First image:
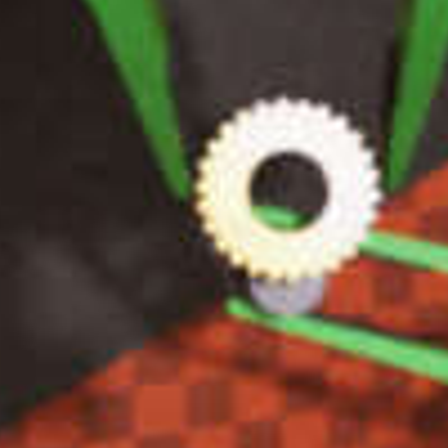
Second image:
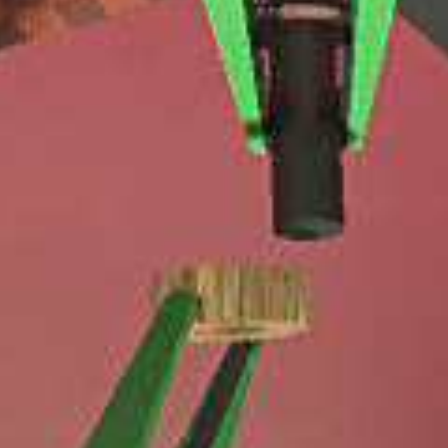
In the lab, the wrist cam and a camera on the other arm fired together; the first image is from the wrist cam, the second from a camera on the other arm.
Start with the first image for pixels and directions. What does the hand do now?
Swing the held cog's tail end 3° right, pivoting on its leading end. Move the held cog 15.3 mm down in the image. Then push it straight on.
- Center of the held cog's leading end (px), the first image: (288, 190)
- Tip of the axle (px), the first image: (288, 277)
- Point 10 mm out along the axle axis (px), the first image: (291, 282)
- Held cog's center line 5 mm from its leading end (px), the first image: (288, 191)
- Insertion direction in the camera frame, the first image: [-0.11, -0.11, 0.99]
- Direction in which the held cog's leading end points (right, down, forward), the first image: [-0.06, -0.11, 0.99]
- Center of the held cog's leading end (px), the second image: (230, 278)
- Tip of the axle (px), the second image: (309, 230)
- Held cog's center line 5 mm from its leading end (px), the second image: (231, 305)
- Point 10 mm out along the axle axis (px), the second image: (310, 284)
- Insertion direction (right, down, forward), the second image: [-0.04, -0.96, 0.29]
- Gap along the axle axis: 7.4 mm
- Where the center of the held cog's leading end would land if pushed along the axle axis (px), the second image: (230, 239)
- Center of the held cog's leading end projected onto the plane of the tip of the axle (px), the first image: (286, 190)
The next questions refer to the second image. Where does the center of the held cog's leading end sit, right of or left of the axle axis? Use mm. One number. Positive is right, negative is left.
-14.5
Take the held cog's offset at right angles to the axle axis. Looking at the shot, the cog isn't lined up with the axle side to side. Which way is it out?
Left
